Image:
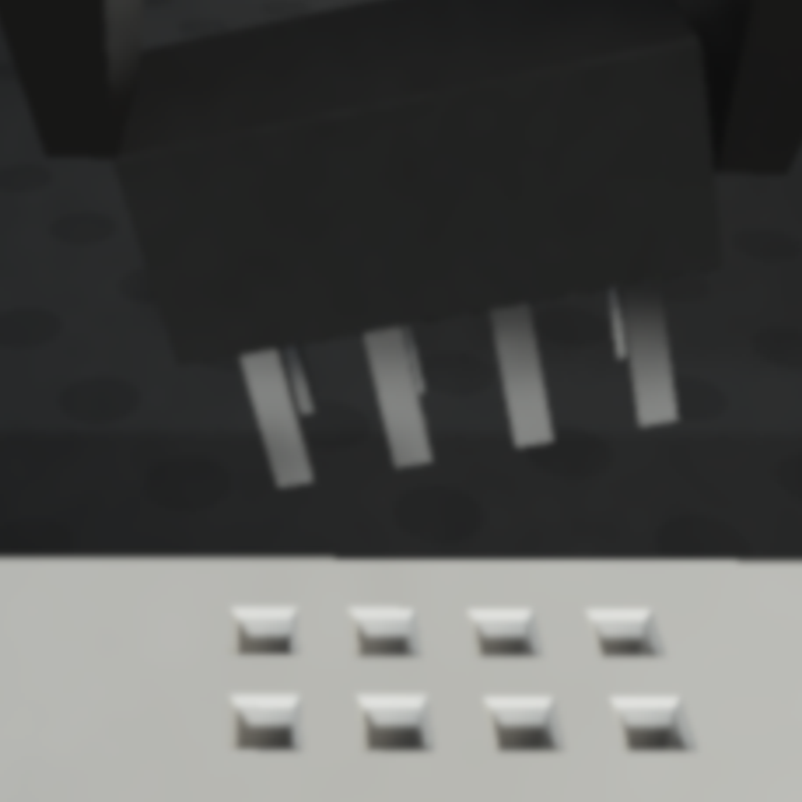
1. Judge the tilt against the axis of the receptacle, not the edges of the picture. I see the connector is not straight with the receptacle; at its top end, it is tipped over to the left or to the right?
It is tipped to the left.
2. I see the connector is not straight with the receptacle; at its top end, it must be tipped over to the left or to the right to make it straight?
It must be tipped to the right.
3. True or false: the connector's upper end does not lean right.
true
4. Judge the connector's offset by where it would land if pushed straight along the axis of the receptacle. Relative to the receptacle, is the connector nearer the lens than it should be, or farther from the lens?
Farther
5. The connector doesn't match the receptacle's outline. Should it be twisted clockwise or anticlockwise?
anticlockwise
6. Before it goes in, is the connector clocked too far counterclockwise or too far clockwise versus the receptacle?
clockwise
